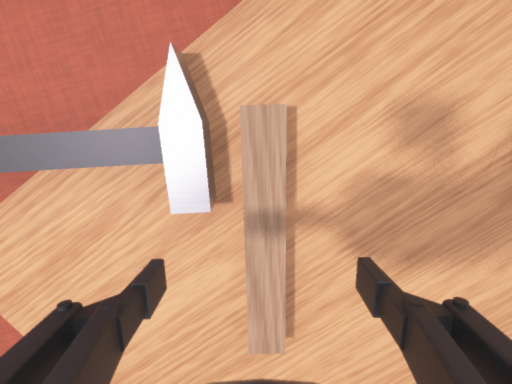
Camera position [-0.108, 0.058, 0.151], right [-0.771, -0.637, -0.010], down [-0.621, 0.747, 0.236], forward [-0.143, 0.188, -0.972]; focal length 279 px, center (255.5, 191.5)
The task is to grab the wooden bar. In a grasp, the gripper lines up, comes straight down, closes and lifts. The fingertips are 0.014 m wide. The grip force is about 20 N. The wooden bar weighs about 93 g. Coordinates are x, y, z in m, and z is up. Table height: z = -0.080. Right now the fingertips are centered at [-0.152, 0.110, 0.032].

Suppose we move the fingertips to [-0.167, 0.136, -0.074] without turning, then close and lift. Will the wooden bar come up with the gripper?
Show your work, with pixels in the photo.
Open fingertips: [202, 241] and [306, 240]
Their height above the table: 0.006 m
Way in: clear.
The fingers overlap it by 0.015 m from their tips.
Width at the pads: 0.033 m
Once gripped, the pads press on it head-on.
Weight: about 93 g
Center of mass: [264, 237], 0.005 m horizontally from the middle of where it's gripped
The pads can hold that.
Answer: Yes.

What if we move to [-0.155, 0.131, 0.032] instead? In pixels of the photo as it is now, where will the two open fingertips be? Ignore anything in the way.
[146, 306] and [329, 305]

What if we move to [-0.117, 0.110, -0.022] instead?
[148, 199] and [288, 198]

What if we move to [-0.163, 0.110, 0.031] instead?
[184, 286] and [372, 285]
